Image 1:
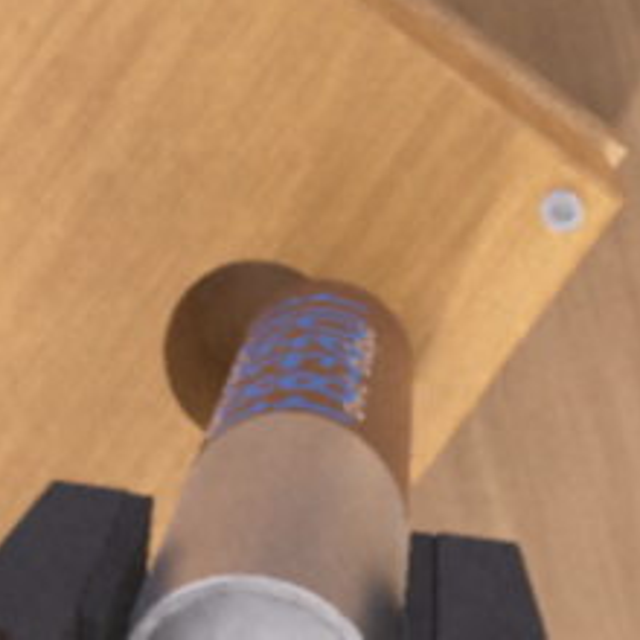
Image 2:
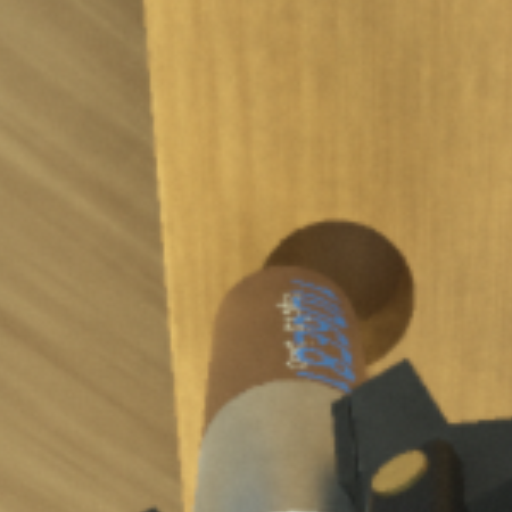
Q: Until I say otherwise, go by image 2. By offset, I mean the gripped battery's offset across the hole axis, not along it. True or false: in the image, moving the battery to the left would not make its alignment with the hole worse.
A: False
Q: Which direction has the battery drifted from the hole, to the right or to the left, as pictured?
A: It has drifted to the left.
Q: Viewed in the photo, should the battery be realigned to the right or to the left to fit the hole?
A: Right
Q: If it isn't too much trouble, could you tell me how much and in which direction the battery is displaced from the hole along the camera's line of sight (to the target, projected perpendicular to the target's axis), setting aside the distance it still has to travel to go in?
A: 5 mm away from the camera
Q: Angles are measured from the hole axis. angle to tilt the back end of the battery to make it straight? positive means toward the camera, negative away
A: +2°
